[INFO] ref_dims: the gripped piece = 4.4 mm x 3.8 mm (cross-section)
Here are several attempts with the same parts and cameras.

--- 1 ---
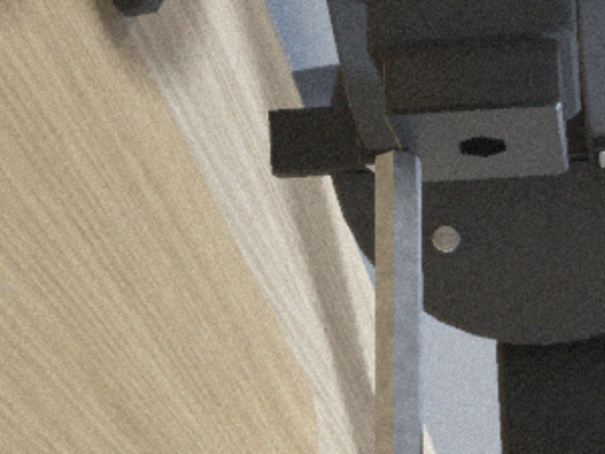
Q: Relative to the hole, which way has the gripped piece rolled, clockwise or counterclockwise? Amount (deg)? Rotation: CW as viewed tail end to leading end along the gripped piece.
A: 0°
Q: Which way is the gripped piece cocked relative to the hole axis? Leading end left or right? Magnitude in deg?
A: 0°
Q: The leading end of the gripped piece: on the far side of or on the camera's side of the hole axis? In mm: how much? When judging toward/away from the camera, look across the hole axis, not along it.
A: 1.7 mm to the far side
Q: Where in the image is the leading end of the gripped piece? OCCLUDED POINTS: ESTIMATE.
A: x=398, y=157

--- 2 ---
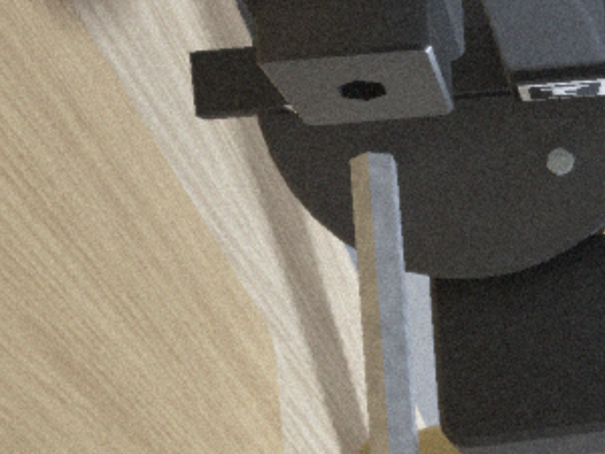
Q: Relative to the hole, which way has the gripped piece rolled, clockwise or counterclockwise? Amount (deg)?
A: 1° counterclockwise
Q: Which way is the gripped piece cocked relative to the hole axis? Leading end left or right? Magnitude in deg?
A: 2° left
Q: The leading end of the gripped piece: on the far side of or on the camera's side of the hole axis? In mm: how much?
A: 0.8 mm to the camera's side
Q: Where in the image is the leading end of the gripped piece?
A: x=373, y=158

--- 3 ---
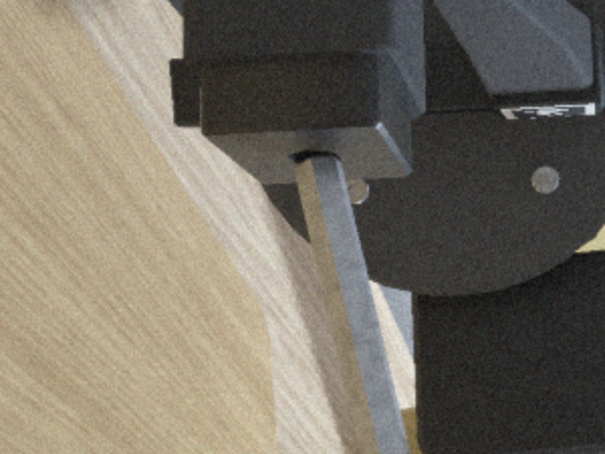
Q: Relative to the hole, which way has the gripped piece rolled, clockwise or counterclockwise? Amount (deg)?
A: 0°
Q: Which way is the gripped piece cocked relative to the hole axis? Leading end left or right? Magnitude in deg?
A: 12° left
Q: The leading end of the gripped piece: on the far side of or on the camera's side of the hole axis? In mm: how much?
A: 1.4 mm to the camera's side
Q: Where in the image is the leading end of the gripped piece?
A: x=317, y=163

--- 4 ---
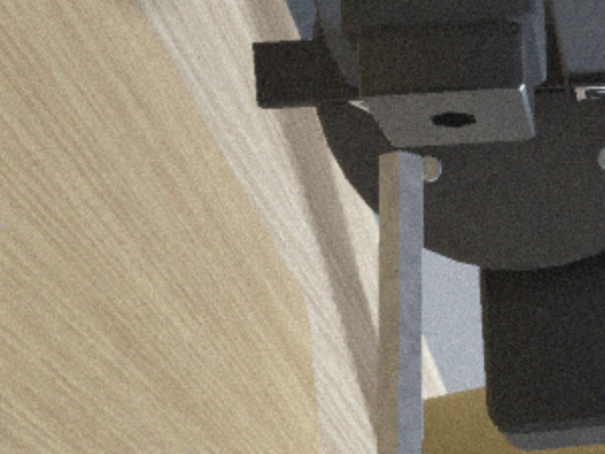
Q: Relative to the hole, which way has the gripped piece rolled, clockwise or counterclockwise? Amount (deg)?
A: 8° clockwise
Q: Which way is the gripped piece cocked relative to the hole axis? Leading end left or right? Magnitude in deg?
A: 1° right
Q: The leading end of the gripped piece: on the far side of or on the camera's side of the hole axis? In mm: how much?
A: 4.9 mm to the camera's side
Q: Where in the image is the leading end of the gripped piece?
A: x=400, y=158

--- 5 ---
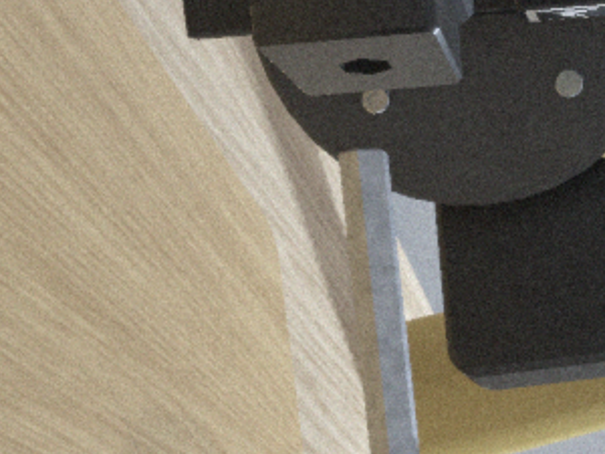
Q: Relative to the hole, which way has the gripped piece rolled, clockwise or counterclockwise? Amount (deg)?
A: 0°
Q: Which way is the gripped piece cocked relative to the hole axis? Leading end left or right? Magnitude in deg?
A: 2° left
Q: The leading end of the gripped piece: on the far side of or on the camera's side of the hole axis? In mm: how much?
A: 2.7 mm to the camera's side
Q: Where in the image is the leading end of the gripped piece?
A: x=362, y=151

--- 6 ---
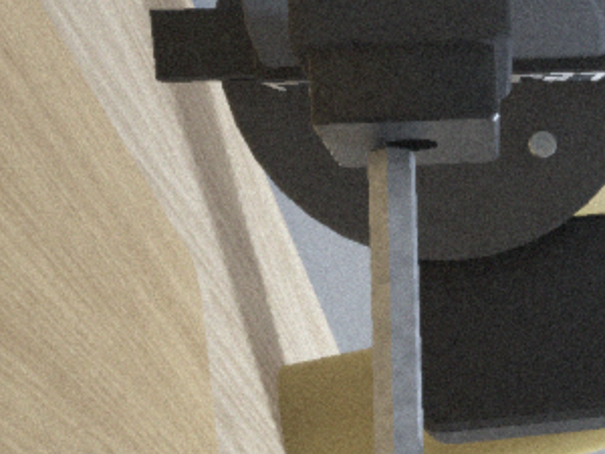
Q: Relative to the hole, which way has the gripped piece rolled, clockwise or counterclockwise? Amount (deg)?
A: 6° counterclockwise
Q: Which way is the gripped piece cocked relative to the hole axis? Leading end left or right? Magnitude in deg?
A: 1° right
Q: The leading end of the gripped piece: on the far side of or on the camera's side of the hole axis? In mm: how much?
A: 1.4 mm to the far side
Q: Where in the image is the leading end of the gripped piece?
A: x=391, y=152

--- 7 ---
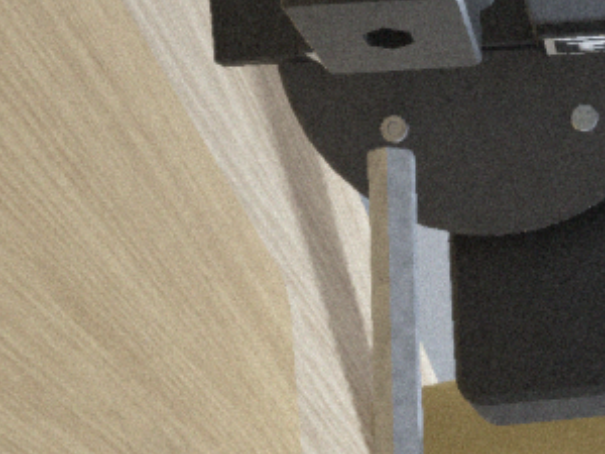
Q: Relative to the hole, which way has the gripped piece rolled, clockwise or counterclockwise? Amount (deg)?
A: 0°
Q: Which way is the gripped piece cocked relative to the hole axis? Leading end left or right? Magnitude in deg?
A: 0°
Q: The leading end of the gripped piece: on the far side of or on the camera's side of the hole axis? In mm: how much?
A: 0.0 mm
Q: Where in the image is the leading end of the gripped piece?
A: x=391, y=152

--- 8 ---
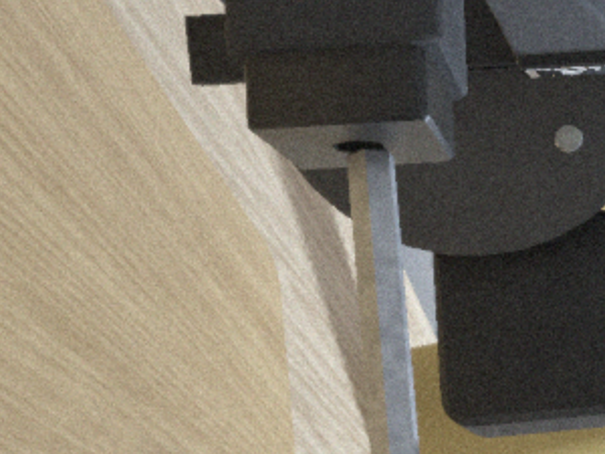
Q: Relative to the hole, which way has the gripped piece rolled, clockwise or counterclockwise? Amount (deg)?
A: 0°
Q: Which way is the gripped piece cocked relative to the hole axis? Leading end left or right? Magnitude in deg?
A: 2° left
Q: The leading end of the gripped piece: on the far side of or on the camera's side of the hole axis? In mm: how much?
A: 0.3 mm to the far side
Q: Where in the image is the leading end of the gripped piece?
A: x=370, y=154
